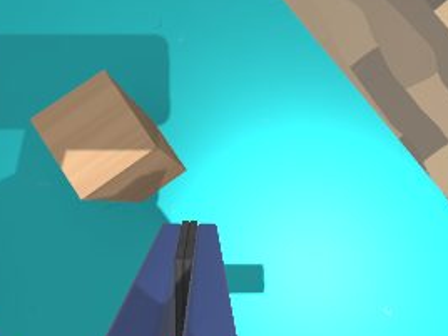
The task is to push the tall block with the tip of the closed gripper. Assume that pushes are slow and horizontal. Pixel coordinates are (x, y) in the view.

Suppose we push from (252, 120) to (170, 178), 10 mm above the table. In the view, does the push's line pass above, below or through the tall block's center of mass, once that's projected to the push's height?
Below it

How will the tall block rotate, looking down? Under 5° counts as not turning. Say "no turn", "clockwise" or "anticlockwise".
clockwise
